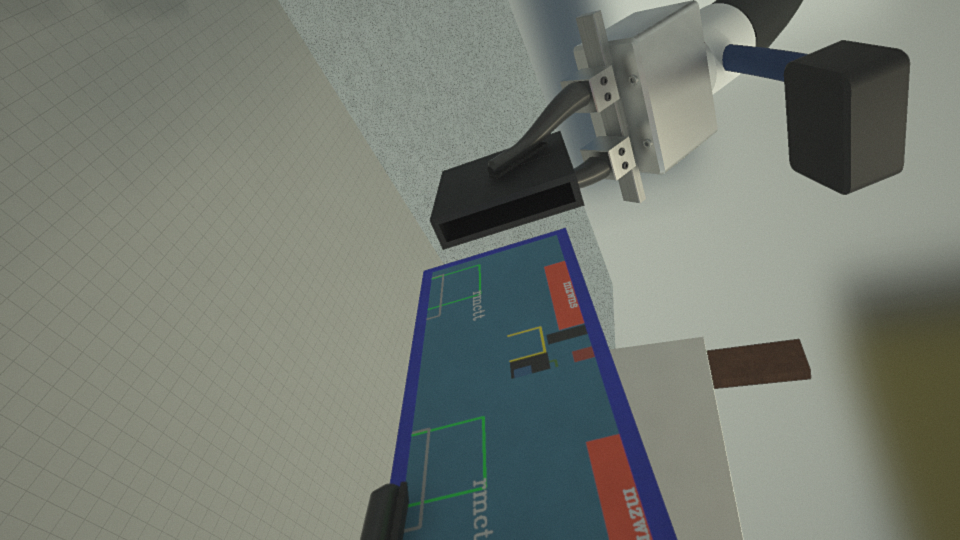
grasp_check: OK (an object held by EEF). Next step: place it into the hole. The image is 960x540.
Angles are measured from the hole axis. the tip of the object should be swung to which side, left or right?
right

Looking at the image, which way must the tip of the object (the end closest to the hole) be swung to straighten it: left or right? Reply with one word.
right

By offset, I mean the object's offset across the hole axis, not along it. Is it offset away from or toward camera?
Away

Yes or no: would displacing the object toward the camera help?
Yes

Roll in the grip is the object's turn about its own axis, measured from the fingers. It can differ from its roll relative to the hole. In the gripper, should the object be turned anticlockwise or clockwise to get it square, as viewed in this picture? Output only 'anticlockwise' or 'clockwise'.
clockwise

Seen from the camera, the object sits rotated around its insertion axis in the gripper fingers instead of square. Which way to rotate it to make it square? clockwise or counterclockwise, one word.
clockwise

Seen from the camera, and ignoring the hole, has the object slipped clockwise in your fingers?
No

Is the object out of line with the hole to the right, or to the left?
left

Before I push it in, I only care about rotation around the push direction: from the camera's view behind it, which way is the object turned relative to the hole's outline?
Clockwise

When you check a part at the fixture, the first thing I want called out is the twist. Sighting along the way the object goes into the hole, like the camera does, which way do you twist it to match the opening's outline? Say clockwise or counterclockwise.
counterclockwise

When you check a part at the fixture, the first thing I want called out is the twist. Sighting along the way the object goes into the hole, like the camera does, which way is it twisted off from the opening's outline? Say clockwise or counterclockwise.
clockwise
